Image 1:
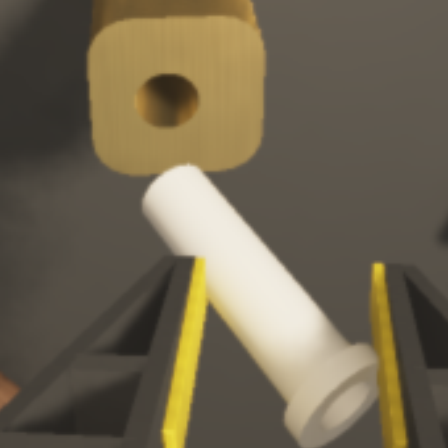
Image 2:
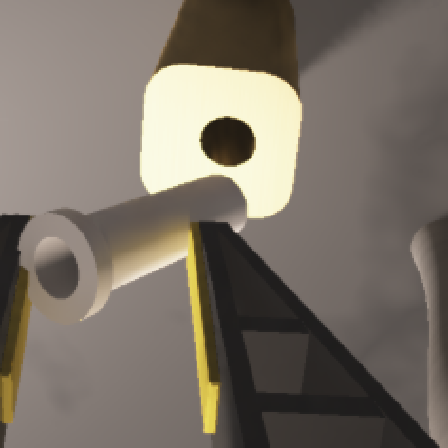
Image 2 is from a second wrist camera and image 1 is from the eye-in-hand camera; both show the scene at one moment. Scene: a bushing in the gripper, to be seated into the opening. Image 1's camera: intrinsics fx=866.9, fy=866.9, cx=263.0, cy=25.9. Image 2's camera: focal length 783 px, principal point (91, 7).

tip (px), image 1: (172, 193)
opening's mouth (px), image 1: (167, 101)
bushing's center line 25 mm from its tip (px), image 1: (333, 391)
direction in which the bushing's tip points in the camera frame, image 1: [-0.59, -0.52, 0.62]
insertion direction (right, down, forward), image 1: [-0.14, -0.43, 0.89]
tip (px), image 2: (220, 204)
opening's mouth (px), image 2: (227, 141)
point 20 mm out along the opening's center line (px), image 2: (216, 224)
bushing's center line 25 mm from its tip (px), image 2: (67, 263)
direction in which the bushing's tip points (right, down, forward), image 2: [0.65, -0.01, 0.76]
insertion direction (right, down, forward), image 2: [0.22, -0.28, 0.93]
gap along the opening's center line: 16.9 mm
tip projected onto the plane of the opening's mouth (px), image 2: (229, 138)
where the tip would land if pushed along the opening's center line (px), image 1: (166, 105)
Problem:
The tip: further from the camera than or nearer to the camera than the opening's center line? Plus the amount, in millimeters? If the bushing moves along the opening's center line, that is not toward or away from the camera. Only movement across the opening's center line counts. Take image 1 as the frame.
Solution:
further, 0.6 mm
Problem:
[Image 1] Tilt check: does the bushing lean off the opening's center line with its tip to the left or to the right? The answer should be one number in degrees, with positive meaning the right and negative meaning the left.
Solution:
-28
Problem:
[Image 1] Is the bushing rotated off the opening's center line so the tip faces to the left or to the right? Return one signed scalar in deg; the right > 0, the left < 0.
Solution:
-28
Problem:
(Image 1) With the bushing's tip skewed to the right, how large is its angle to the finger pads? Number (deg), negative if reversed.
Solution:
-39
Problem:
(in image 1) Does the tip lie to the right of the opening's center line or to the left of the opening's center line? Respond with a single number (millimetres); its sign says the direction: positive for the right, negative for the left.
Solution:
-0.2
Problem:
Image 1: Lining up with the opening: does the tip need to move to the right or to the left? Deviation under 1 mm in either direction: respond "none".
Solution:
none
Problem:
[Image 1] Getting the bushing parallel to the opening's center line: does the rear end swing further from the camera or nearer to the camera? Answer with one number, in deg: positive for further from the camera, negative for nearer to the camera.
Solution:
-14
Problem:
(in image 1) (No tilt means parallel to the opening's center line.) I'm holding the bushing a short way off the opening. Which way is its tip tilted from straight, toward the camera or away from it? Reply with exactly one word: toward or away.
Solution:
toward
